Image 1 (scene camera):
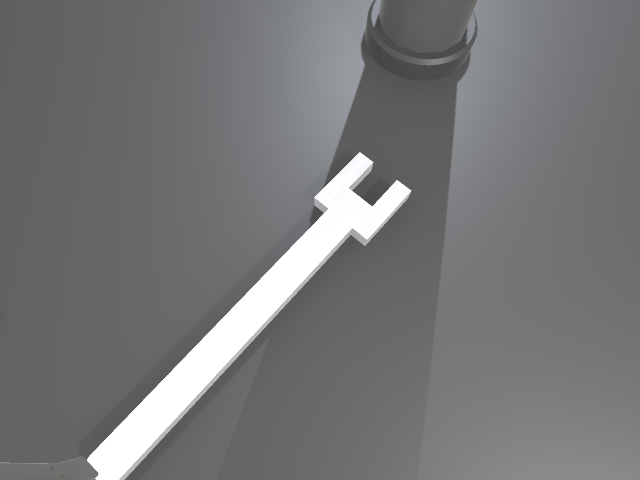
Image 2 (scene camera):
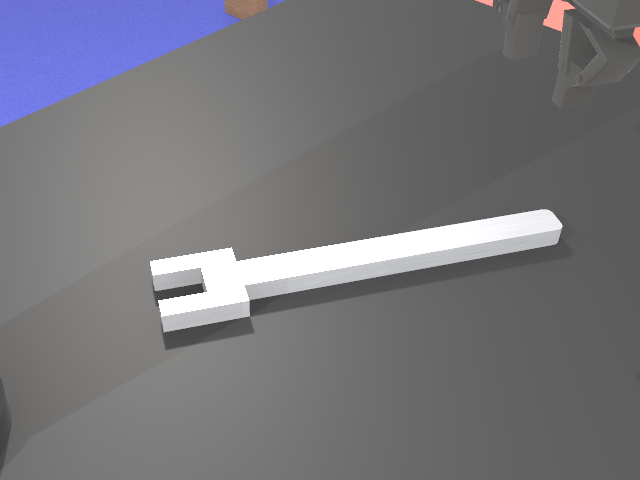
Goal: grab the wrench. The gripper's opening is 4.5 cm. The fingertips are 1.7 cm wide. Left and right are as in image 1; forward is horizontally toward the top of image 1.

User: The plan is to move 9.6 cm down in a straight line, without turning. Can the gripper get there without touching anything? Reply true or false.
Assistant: true
